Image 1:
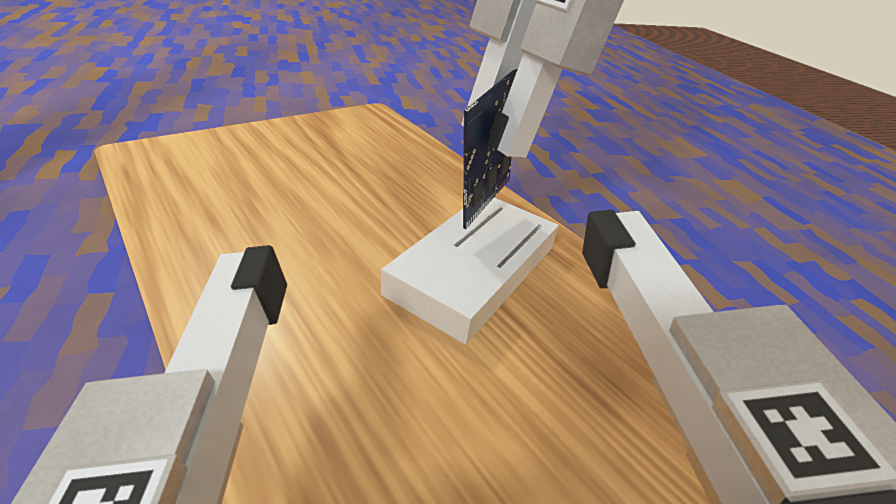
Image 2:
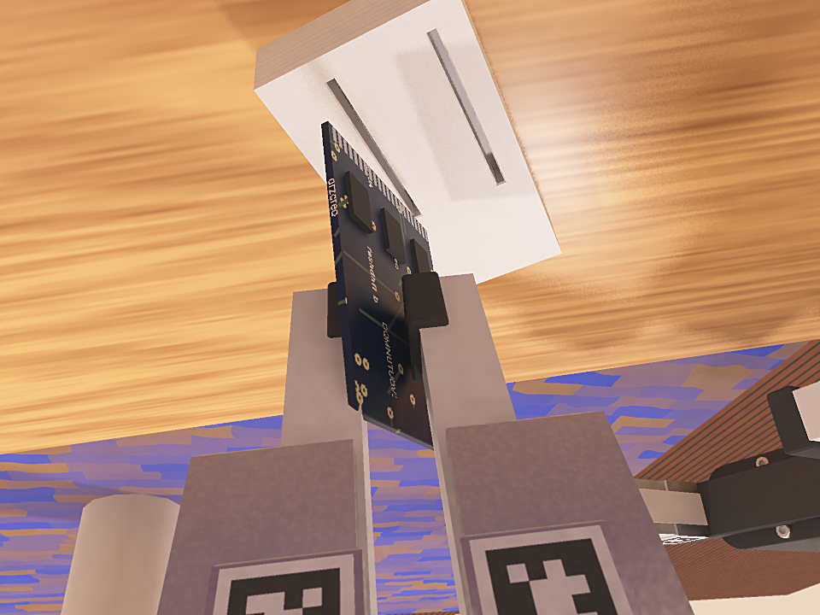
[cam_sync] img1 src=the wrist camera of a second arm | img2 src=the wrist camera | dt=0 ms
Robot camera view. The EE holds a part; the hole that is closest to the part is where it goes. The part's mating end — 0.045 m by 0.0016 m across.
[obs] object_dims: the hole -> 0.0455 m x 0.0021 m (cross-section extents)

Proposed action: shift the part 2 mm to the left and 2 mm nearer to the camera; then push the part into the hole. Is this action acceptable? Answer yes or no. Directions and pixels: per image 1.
No. Tilt the part's rear end 6° to the right and 7° further from the camera, pivoting on its leading end. Roll it 3° clockwise, as seen from its rear end. Then make that move, and push it straight in.

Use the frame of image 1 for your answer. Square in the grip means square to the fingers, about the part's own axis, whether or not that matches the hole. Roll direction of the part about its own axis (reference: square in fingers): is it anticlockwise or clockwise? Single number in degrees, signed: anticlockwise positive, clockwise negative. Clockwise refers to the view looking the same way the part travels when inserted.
26
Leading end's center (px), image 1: [487, 203]
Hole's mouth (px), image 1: [480, 225]
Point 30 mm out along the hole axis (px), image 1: [489, 172]
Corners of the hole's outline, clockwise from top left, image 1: [453, 245], [500, 206], [503, 208], [457, 246]
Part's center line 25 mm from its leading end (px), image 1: [489, 159]
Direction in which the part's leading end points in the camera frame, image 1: [0.02, 0.72, 0.70]
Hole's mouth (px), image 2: [379, 156]
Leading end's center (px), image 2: [380, 183]
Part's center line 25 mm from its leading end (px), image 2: [394, 280]
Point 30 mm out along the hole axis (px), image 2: [390, 250]
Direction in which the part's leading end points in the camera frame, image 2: [-0.13, -0.88, 0.46]
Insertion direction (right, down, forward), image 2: [-0.10, -0.80, 0.60]
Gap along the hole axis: 12 mm
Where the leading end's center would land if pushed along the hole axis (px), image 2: [376, 148]
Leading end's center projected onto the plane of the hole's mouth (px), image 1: [483, 223]

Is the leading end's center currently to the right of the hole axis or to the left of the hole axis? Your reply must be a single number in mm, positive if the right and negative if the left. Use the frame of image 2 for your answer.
0
